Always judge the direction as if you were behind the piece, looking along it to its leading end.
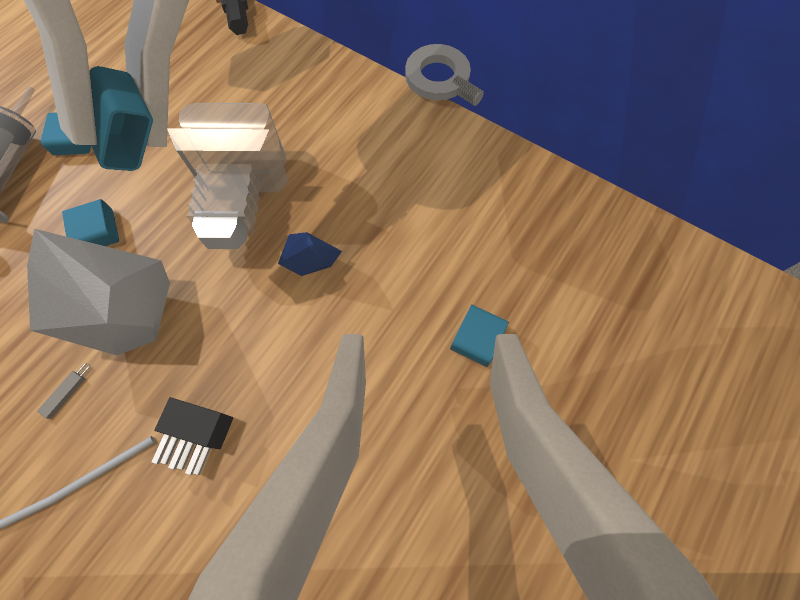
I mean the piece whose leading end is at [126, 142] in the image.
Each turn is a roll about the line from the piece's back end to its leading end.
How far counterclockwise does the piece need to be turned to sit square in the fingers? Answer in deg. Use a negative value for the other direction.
-7
